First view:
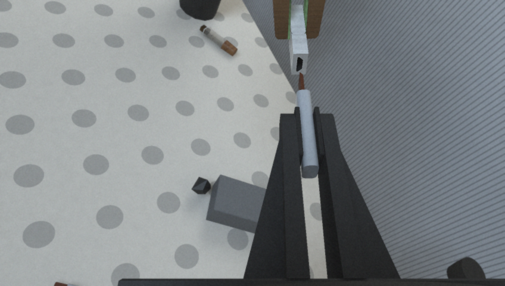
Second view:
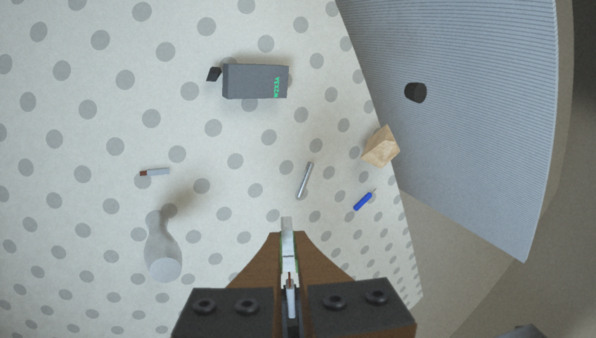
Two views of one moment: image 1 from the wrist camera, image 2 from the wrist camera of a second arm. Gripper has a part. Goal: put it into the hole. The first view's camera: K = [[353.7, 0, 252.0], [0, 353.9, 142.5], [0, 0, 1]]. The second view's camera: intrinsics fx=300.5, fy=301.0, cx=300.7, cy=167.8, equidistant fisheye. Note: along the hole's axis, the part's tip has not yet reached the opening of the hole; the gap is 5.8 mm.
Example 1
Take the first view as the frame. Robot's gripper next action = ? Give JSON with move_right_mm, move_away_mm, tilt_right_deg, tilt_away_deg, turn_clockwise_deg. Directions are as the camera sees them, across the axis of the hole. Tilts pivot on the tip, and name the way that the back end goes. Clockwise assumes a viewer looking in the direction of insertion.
{"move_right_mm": 0.1, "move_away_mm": -0.1, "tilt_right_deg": 0, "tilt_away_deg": 0, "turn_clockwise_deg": 0}
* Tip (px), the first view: (300, 77)
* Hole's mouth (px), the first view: (299, 64)
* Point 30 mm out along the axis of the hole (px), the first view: (307, 141)
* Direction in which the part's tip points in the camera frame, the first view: [0.00, -0.84, 0.54]
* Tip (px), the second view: (289, 272)
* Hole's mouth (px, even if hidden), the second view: (288, 264)
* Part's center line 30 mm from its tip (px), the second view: (291, 308)
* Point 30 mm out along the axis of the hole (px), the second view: (291, 302)
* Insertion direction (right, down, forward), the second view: [-0.02, -0.89, -0.46]
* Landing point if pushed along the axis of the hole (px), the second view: (288, 264)
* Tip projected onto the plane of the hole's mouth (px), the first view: (299, 64)
